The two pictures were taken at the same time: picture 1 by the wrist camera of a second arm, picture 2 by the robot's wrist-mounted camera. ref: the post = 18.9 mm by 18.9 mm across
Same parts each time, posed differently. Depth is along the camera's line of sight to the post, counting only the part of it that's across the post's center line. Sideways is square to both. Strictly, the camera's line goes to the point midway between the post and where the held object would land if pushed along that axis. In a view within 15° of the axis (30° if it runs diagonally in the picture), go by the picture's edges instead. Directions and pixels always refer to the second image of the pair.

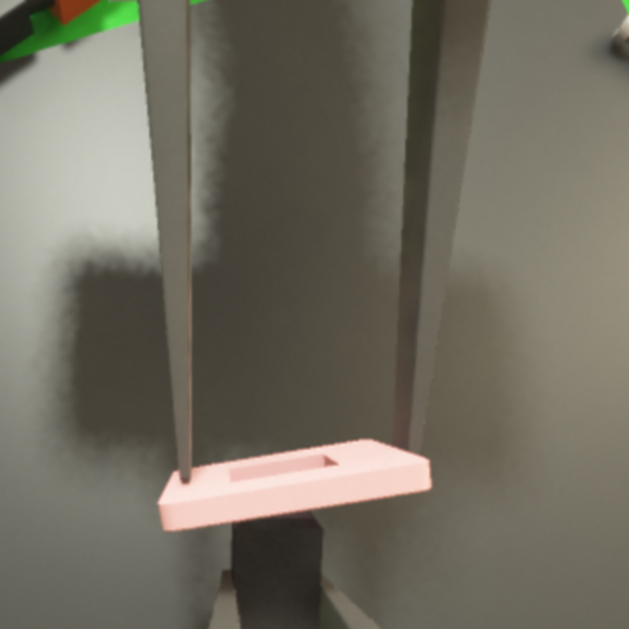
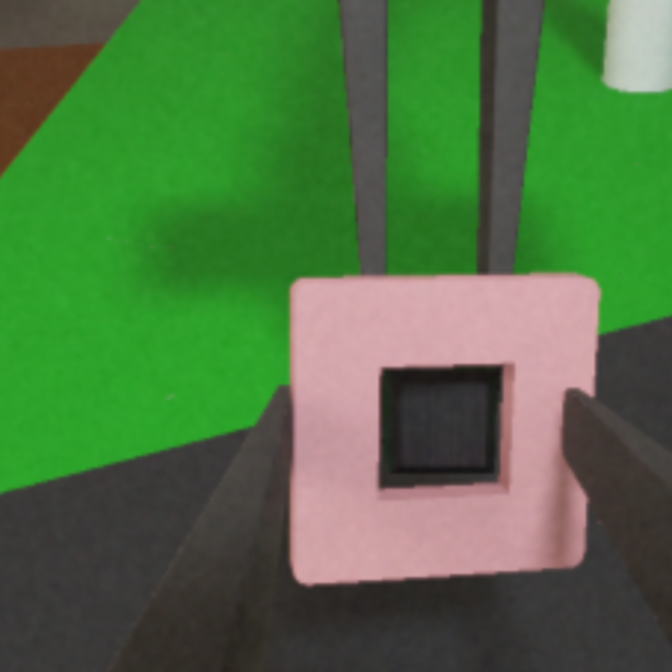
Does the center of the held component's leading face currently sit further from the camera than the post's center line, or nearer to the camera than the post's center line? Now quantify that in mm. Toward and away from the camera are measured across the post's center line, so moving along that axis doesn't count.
Nearer, 2.2 mm
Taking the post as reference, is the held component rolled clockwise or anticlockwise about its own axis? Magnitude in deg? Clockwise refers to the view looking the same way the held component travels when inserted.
Clockwise, 0.6°
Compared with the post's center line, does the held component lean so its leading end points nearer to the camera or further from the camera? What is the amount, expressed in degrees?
Nearer, 5.2°
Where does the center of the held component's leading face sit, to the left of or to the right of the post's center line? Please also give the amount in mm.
Left, 0.8 mm
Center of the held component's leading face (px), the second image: (437, 423)

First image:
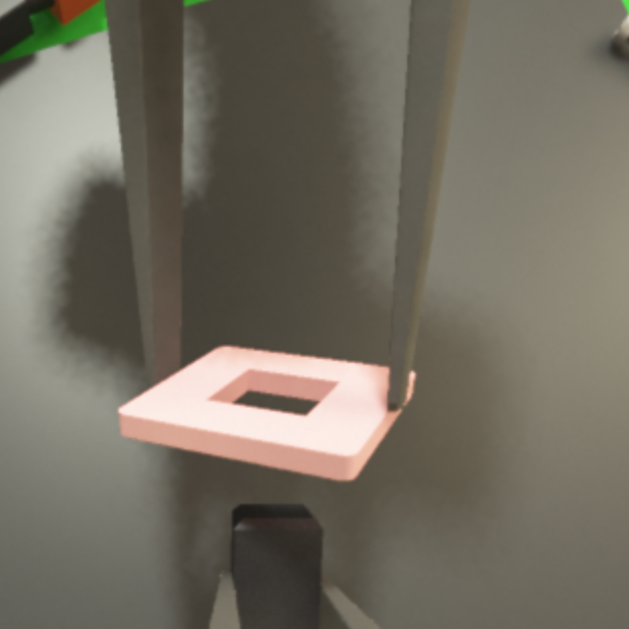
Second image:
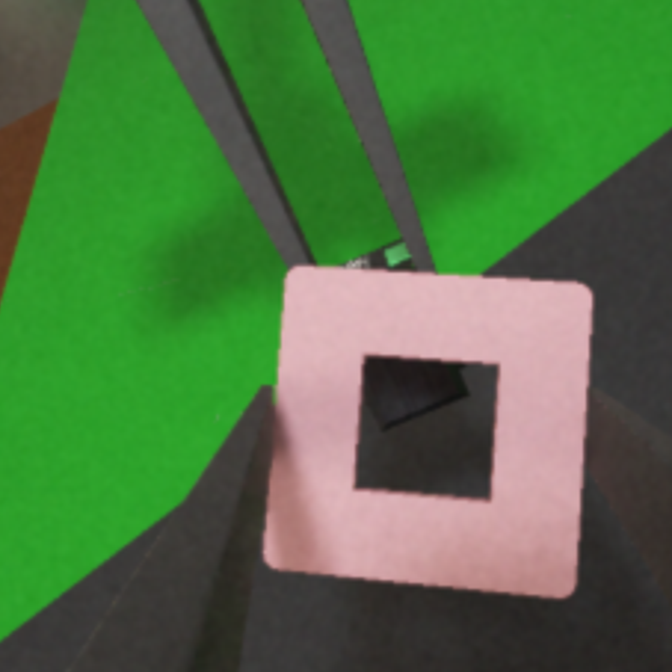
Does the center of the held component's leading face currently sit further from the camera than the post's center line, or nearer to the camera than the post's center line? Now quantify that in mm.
Further, 3.6 mm
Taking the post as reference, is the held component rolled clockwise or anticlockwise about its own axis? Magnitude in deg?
Clockwise, 27.2°
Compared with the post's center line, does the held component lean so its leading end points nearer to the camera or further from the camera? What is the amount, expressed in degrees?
Further, 18.0°
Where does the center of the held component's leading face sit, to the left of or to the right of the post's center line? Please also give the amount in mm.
Right, 0.9 mm
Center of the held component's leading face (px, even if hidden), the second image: (426, 426)

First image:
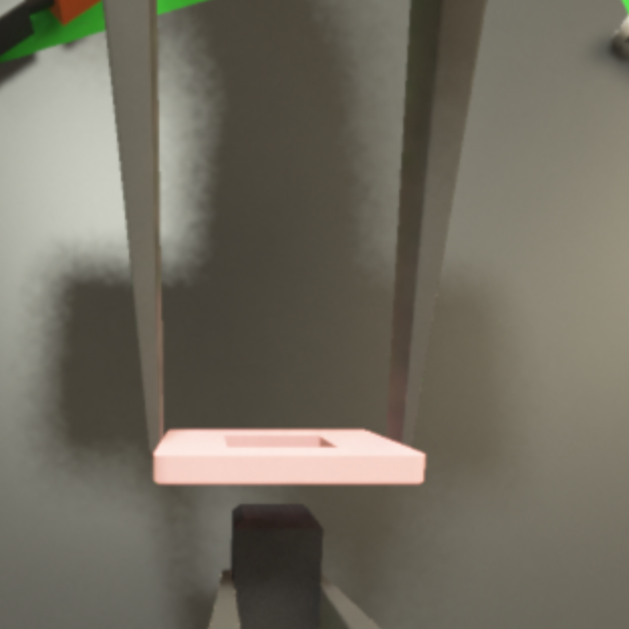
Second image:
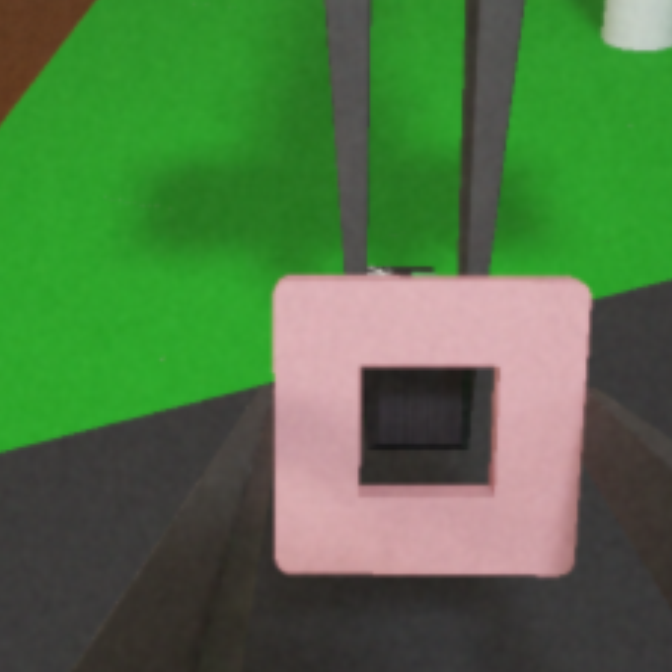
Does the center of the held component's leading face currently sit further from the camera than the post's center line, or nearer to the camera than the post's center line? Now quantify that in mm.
0.0 mm
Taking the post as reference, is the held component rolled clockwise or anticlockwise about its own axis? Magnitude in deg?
0.0°
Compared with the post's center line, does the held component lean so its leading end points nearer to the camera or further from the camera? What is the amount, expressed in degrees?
0.0°
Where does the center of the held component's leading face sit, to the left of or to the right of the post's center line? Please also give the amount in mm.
0.0 mm
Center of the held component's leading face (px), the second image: (425, 422)

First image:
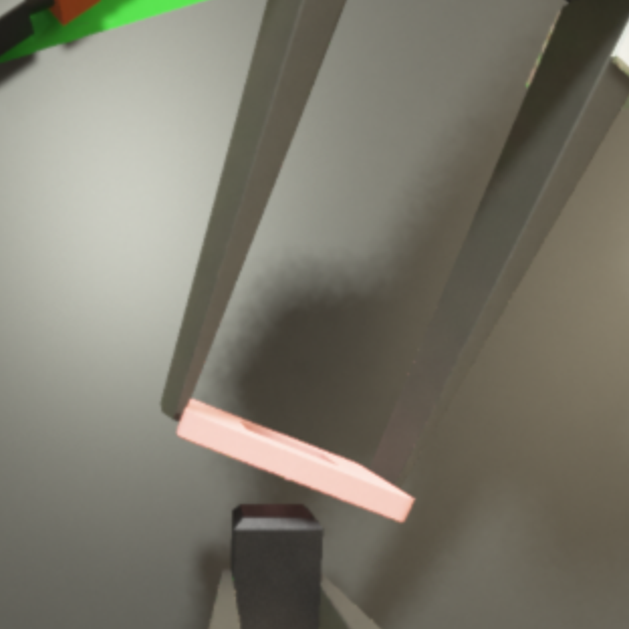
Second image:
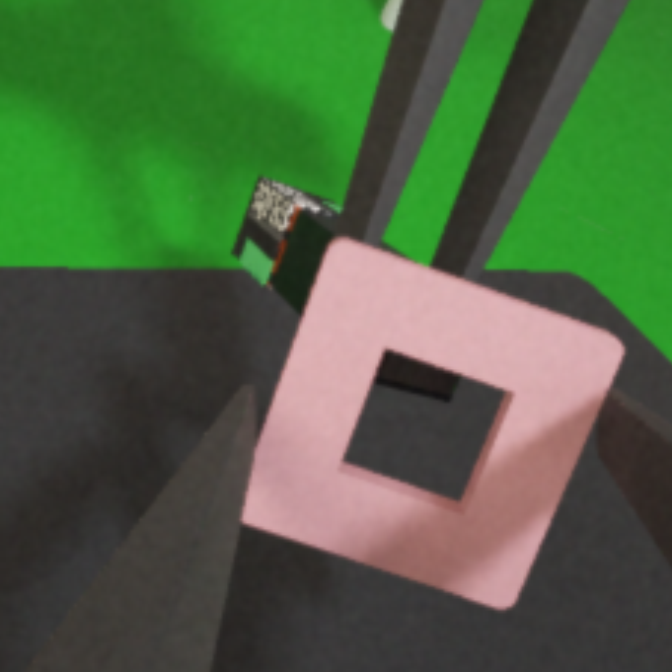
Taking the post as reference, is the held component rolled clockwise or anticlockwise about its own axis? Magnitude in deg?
Anticlockwise, 0.8°
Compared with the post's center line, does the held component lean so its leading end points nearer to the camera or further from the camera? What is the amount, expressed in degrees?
Further, 19.5°
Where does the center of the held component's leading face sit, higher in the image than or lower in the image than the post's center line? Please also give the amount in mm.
Lower, 10.5 mm
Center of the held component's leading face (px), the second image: (422, 422)

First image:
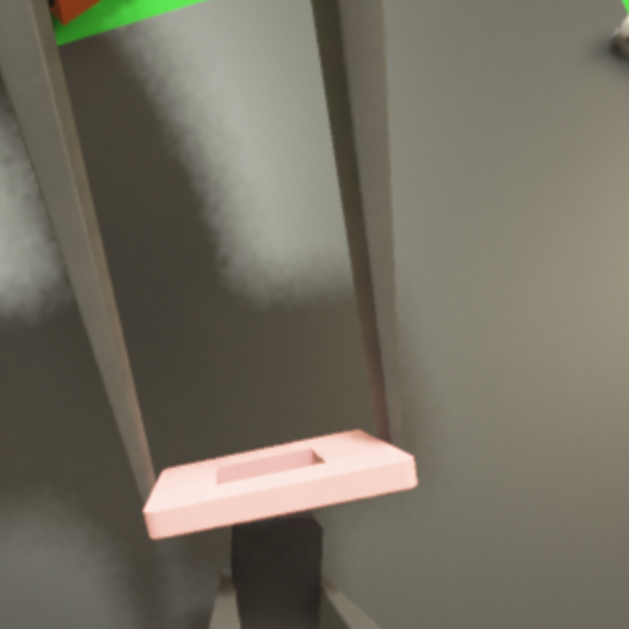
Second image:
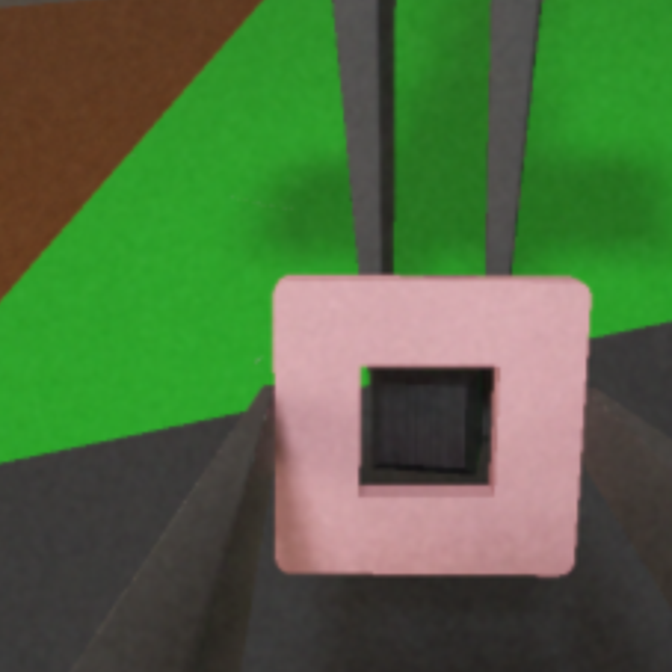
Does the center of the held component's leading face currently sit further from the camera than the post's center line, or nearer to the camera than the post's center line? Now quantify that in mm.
Nearer, 2.7 mm
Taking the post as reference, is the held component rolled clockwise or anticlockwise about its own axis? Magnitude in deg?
Clockwise, 0.8°
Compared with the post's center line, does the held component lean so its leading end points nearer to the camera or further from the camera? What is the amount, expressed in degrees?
Further, 4.3°
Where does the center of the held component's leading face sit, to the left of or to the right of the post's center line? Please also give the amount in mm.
Right, 0.3 mm
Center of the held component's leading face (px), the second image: (425, 422)
